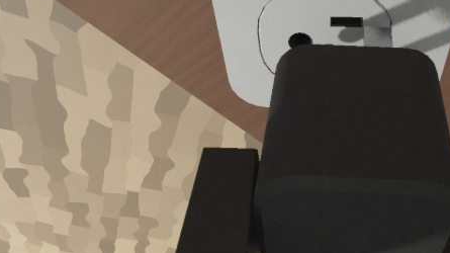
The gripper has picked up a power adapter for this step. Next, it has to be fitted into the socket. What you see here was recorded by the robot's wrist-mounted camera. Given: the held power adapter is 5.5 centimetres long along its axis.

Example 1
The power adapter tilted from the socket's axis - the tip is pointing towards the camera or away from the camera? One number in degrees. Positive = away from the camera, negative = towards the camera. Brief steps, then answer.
If it were straight, the power adapter would be seen about 41° from end-on
It's seen about 33° from end-on
Its back end leans 41 - 33 = 8° towards the camera, so its tip points away from the camera
=> 8
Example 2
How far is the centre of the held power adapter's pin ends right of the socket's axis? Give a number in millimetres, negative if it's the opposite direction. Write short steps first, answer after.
Tip at (352, 51), socket at (324, 43)
Gap along the axis ≈ 2.8 mm
Pushed straight in, it lands at (352, 44)
Its miss has a component of 28.6 px right
Scale that way ≈ 4.05 px/mm
Offset = 28.6 / 4.05 = 7.1 mm
=> 7.1
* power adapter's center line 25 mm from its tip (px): (353, 119)
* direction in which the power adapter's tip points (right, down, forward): [0.05, -0.76, 0.65]
